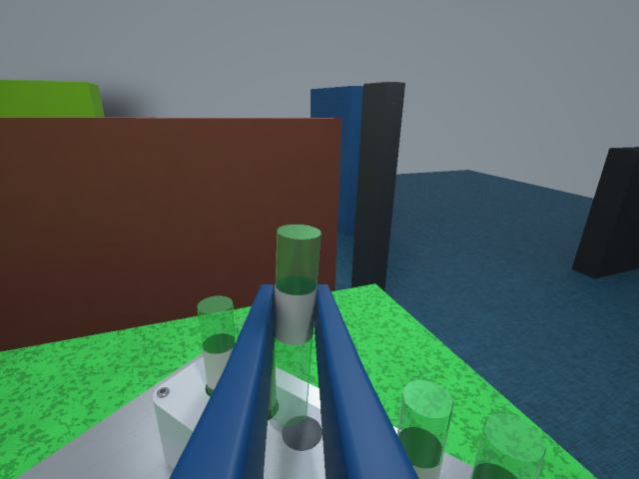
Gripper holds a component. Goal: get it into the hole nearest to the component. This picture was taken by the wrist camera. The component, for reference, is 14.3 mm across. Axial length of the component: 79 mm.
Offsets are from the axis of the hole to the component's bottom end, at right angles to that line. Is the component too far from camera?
Yes
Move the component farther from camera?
No
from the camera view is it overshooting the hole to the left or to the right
to the left
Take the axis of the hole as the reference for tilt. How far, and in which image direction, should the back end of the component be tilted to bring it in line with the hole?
3° to the left
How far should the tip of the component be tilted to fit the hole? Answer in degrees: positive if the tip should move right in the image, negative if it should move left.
+3°
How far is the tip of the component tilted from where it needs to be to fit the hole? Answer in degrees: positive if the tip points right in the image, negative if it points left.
-3°
